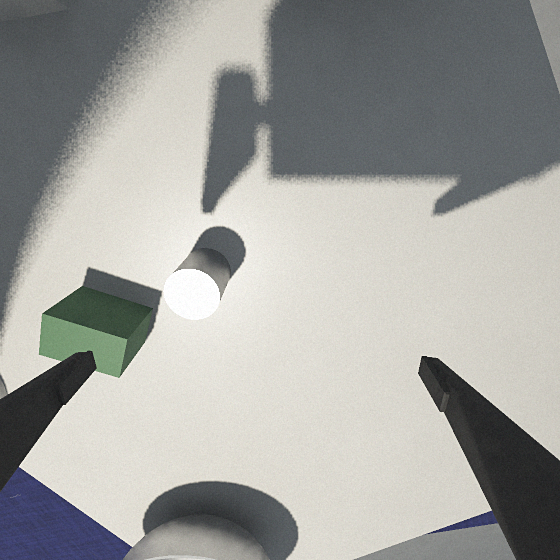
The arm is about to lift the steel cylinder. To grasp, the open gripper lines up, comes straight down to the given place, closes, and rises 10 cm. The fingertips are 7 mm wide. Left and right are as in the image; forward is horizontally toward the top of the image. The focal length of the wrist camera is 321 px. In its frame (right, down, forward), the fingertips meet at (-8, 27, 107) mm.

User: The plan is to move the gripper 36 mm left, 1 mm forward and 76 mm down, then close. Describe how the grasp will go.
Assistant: It's held firmly, and lifts cleanly.

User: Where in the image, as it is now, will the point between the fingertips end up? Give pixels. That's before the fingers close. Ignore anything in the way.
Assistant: (203, 272)

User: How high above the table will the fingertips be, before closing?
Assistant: 12 mm
